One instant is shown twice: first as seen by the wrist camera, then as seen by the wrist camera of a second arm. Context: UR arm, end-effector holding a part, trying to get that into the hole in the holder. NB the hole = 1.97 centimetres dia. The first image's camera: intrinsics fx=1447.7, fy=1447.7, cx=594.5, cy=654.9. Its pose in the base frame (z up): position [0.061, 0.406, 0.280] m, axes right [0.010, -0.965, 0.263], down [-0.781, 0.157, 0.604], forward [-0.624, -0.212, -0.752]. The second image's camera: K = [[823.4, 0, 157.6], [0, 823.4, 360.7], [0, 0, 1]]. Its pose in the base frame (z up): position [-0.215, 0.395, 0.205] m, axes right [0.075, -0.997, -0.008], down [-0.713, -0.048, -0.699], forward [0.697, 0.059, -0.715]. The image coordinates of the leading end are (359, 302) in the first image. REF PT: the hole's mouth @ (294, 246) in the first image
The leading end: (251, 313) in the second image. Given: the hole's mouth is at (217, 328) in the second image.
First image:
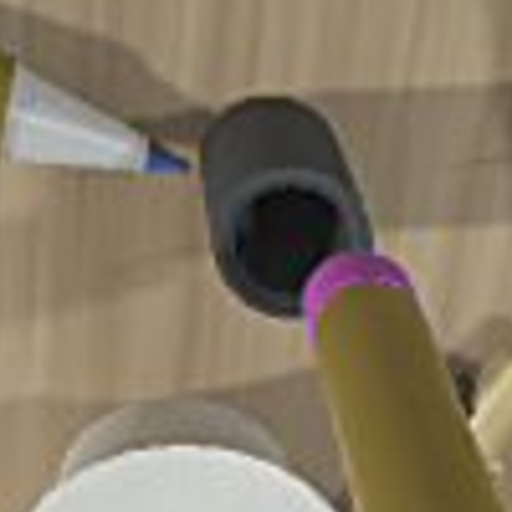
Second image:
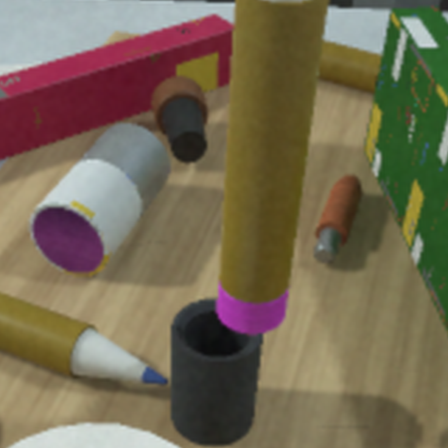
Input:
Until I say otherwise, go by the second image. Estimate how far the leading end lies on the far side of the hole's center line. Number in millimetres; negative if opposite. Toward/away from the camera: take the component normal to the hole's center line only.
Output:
-5.4
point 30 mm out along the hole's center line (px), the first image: (314, 322)
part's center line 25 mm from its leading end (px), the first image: (382, 369)
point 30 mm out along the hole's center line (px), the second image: (222, 246)
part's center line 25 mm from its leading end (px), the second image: (258, 240)
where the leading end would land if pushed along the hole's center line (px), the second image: (248, 343)
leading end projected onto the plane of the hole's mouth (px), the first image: (349, 273)
